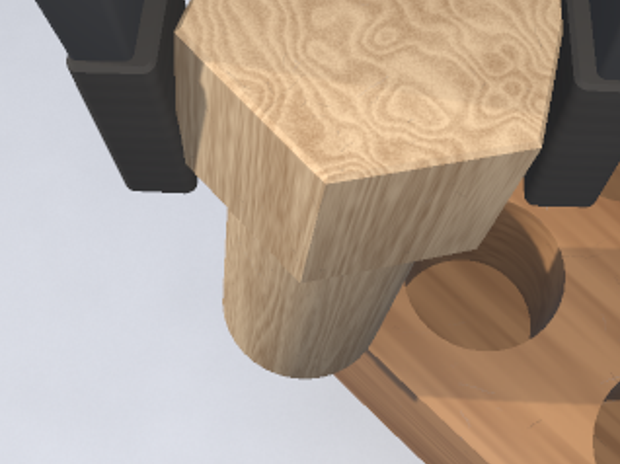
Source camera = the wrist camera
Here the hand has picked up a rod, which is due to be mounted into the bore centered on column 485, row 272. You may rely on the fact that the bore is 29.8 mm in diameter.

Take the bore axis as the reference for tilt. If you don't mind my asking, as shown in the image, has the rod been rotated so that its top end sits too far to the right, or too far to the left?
Its top end sits 7° too far to the right.
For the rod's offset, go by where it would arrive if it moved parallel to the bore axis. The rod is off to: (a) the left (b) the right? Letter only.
a
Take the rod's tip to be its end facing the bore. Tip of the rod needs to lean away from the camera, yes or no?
Yes
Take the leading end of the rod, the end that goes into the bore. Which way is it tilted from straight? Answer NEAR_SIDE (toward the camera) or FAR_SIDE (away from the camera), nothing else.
NEAR_SIDE
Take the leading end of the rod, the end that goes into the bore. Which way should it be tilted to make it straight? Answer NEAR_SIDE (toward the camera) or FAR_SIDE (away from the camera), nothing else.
FAR_SIDE
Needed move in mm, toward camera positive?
-12 mm
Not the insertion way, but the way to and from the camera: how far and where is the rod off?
12 mm too close to the camera
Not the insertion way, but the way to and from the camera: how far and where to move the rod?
12 mm farther from the camera
